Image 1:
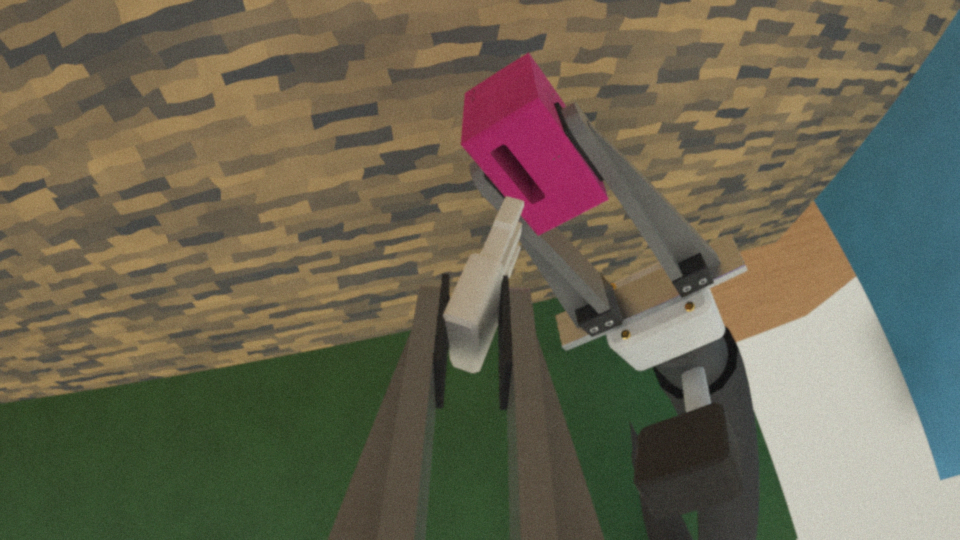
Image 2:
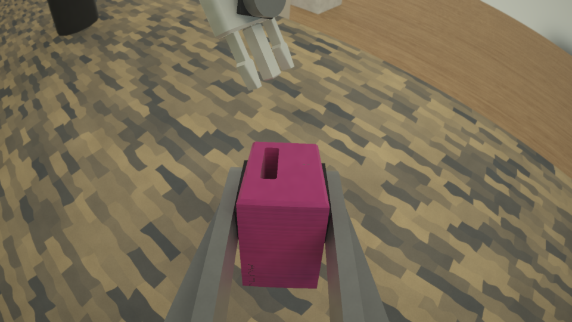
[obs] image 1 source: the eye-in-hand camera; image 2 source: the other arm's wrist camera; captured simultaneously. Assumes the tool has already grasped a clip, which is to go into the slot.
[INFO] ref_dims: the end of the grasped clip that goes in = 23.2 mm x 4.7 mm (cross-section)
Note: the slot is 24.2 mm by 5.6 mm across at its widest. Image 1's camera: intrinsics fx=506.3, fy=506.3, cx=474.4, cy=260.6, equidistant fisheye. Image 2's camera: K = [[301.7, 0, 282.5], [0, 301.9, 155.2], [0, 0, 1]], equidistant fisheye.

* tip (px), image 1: [513, 224]
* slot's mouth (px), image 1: [519, 175]
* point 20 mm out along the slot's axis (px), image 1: [522, 215]
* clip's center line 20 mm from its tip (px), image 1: [486, 288]
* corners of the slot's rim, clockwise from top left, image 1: [488, 152], [504, 143], [546, 197], [532, 205]
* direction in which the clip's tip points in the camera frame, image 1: [0.35, -0.78, 0.51]
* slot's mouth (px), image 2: [270, 161]
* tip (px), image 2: [272, 77]
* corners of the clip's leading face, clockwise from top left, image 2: [248, 90], [285, 68], [294, 66], [257, 88]
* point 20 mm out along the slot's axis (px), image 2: [271, 108]
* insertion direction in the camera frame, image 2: [-0.03, 0.89, 0.45]
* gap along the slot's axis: 30 mm
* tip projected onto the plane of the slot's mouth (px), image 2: [271, 155]
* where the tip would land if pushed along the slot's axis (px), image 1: [509, 163]

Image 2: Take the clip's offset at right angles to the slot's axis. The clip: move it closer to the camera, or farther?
Closer

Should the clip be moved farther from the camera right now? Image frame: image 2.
No

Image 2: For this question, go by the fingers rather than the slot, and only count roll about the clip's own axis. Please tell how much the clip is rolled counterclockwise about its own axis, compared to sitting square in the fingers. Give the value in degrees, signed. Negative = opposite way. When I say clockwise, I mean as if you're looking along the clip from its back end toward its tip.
2

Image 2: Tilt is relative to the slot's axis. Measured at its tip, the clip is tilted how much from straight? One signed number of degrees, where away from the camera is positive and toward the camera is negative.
-3°

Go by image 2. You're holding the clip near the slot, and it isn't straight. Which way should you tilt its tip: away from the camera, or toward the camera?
away

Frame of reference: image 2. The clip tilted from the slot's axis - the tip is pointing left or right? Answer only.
right

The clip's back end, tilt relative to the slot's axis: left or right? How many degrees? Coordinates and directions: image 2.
23 degrees left

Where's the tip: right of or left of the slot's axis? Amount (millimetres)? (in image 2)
0 mm

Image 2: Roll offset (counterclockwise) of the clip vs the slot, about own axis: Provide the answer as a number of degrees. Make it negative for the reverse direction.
-37
